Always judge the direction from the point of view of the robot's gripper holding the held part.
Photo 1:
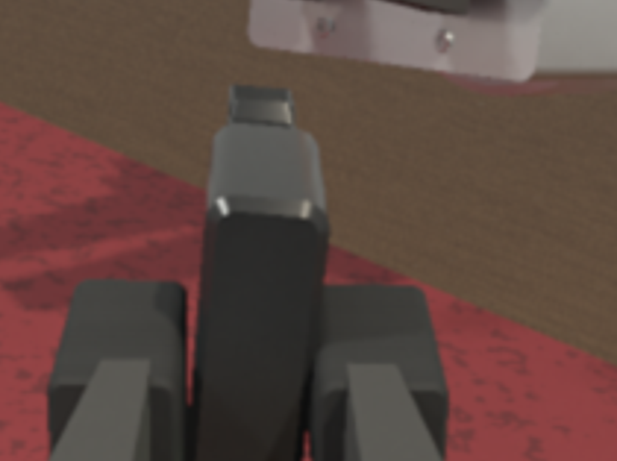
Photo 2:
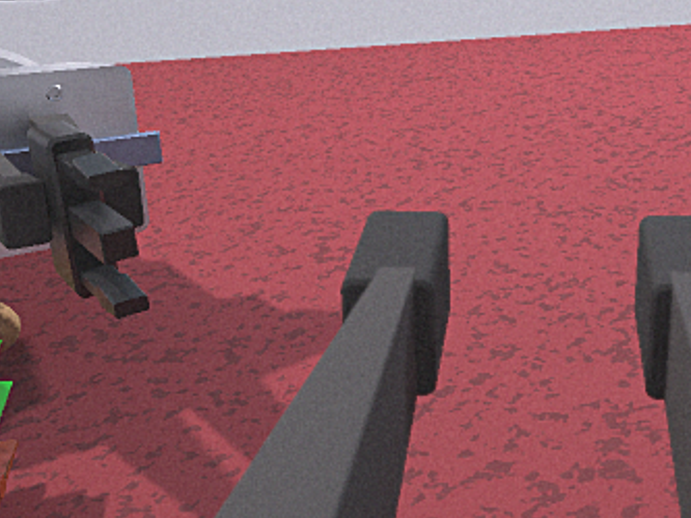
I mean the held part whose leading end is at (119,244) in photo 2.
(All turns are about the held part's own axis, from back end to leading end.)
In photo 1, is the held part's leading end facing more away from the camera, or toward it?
away
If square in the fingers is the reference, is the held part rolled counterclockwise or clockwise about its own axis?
clockwise
